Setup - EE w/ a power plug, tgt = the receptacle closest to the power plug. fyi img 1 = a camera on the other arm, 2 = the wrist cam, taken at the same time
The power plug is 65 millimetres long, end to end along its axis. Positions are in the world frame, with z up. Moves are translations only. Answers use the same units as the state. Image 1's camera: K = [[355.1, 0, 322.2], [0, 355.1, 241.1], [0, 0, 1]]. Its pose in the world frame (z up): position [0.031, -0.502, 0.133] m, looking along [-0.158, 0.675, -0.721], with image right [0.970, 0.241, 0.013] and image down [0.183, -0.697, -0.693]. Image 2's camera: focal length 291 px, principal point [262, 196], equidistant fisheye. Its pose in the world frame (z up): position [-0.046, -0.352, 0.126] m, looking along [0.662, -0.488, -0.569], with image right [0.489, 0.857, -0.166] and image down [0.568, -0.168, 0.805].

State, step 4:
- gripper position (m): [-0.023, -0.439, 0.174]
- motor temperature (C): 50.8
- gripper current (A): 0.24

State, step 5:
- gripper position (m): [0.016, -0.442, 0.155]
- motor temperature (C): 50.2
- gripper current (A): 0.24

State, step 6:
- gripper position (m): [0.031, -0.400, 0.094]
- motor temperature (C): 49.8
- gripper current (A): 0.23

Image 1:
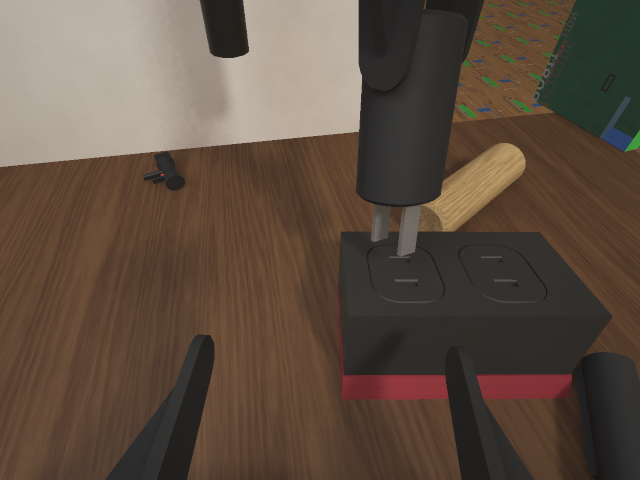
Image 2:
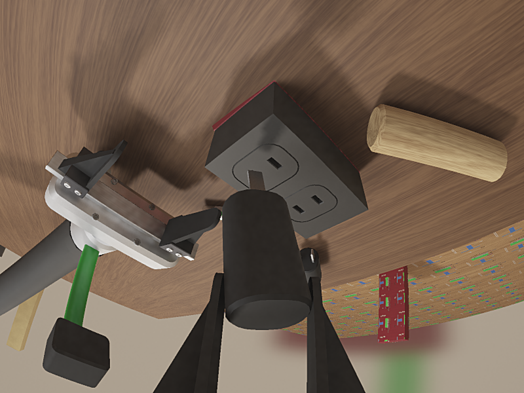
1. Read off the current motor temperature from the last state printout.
49.8 C
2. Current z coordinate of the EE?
0.094
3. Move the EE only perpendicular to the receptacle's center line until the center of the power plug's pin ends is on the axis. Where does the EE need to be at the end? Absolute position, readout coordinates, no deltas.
[0.036, -0.396, 0.094]
